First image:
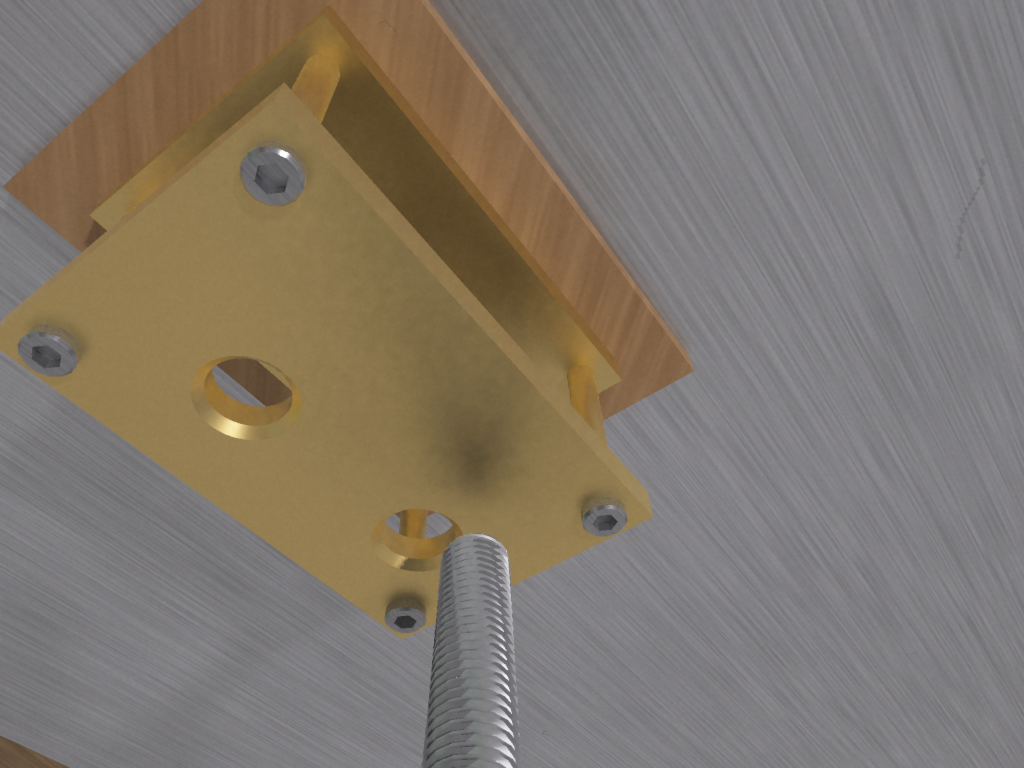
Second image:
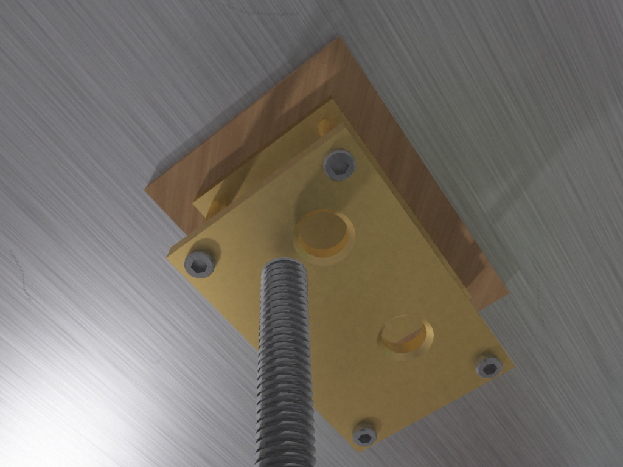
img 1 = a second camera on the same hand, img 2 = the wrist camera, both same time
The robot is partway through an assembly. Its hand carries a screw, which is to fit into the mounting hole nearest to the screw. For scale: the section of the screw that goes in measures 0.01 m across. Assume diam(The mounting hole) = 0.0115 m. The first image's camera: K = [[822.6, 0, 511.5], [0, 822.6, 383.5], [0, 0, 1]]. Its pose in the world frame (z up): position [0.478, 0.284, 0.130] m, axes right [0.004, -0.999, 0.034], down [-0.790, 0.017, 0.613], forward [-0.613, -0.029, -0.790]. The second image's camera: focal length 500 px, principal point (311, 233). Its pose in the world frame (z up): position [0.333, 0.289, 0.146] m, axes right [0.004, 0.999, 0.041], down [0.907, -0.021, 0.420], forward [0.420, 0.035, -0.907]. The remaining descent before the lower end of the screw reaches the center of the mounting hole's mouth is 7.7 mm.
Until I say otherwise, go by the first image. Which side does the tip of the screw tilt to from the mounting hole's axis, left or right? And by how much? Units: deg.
1° right
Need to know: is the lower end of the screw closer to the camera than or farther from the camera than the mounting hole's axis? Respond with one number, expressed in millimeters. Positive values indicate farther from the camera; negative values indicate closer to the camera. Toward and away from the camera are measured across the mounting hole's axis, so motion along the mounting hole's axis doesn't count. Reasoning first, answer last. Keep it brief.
The first image: tip at (475, 561), mounting hole at (417, 541)
The second image: tip at (284, 271), mounting hole at (324, 237)
Let g be the gap along the axis, d the offset away from the first image's camera, and s the offset to the right in the first image
s ≈ 8.7 mm
In the first image it looks 2.4 mm out along the axis: 0.75 g + 0.66 d - 0.03 s = 2.4
In the second image it looks 5.9 mm out along the axis: 0.43 g - 0.88 d - 0.19 s = 5.9
Solving: g = 7.8 mm, d = -4.8 mm
So: -4.8
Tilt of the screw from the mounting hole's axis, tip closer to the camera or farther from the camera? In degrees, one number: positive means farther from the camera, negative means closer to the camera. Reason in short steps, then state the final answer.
If it were straight, the screw would be seen about 50° from end-on
It's seen about 31° from end-on
Its tail end leans 50 - 31 = 19° closer to the camera, so its tip points farther from the camera
So: 19
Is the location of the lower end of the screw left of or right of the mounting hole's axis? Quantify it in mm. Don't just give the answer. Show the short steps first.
Tip at (475, 561), mounting hole at (417, 541)
Gap along the axis ≈ 7.7 mm
Pushed straight in, it lands at (475, 521)
Its miss has a component of 57.1 px right
Scale that way ≈ 6.6 px/mm
Offset = 57.1 / 6.6 = 8.7 mm
So: 8.7 mm right
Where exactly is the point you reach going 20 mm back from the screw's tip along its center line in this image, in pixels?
(473, 649)
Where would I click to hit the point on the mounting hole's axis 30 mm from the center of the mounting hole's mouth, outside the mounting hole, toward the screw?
(404, 725)
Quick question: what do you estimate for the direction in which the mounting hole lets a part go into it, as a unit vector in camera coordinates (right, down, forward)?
[-0.03, -0.61, 0.79]
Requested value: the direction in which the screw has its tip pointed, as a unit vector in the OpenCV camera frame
[-0.03, -0.32, 0.95]
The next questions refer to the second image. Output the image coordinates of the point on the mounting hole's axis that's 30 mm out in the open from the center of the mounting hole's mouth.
(335, 312)
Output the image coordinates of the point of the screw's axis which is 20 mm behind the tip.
(284, 352)
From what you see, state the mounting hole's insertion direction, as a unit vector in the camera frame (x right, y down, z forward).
[-0.04, -0.42, 0.91]
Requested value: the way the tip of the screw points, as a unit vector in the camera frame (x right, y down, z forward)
[-0.04, -0.69, 0.72]
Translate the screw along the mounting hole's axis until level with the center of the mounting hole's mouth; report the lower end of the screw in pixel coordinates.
(284, 255)
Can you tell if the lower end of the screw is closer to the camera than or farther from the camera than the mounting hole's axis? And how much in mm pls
3.7 mm farther
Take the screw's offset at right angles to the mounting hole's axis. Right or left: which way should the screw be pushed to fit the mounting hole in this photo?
It should be pushed to the right.
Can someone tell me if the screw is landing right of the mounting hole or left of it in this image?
It's landing left of it.
